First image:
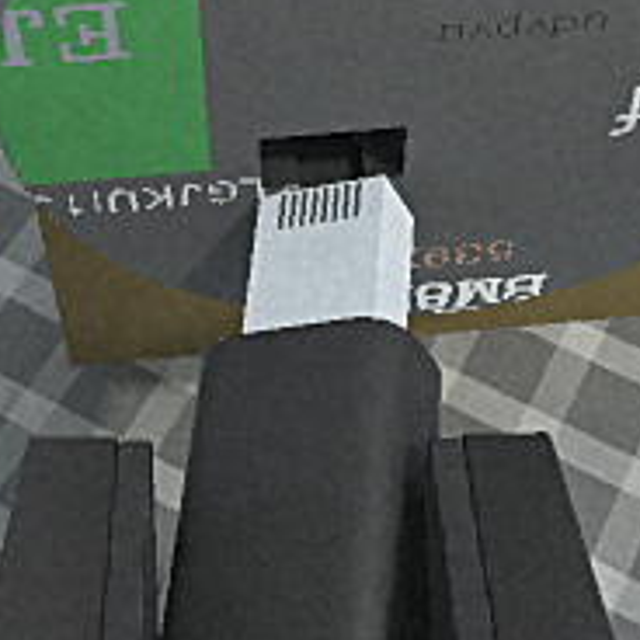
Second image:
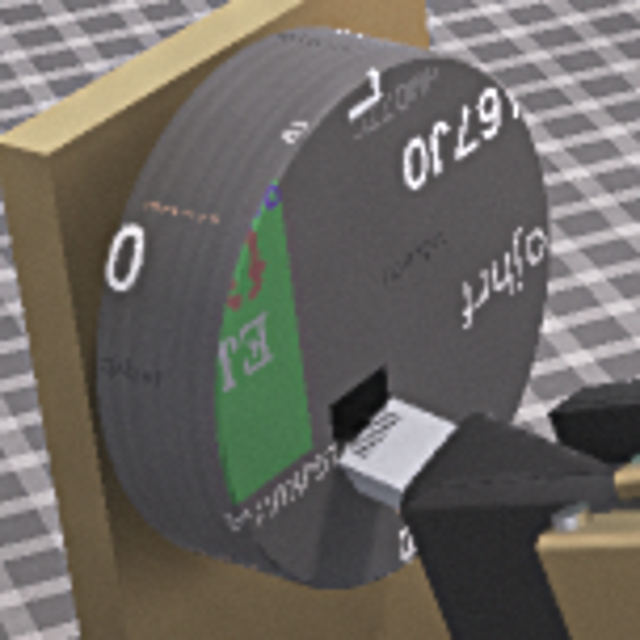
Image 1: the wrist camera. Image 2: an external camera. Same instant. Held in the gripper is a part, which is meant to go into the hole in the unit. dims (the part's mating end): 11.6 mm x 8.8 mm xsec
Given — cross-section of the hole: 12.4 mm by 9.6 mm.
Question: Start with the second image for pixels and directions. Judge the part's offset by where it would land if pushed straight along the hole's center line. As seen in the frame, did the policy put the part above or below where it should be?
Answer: Below
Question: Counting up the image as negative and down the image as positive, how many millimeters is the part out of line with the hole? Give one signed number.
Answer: +4.1 mm
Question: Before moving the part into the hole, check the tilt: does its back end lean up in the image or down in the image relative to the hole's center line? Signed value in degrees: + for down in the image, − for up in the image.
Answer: 6
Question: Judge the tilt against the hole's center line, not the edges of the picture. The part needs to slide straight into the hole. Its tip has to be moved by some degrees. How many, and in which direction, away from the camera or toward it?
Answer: 10 degrees, toward the camera.
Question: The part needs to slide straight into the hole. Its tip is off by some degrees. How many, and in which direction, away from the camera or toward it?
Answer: 10 degrees, away from the camera.
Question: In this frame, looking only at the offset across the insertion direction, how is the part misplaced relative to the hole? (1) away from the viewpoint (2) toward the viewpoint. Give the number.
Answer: 1
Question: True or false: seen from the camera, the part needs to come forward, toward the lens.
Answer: True
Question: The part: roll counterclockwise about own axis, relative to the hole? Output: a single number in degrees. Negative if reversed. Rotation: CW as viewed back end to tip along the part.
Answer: 24
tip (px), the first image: x=337, y=205
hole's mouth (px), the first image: x=332, y=157
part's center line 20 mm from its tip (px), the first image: x=316, y=417
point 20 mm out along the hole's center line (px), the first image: x=362, y=373
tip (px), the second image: x=374, y=444
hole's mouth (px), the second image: x=360, y=408
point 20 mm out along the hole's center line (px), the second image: x=483, y=443
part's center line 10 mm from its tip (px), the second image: x=425, y=466
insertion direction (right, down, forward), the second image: [-0.89, -0.22, 0.39]
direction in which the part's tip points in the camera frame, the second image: [-0.79, -0.29, 0.55]
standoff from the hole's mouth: 1.3 mm
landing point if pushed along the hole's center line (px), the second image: x=366, y=442
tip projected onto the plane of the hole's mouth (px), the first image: x=335, y=192
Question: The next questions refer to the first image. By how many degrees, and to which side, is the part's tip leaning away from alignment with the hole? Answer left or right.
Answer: 11 degrees, right
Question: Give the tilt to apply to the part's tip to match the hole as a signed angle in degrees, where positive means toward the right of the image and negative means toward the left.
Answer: -11°
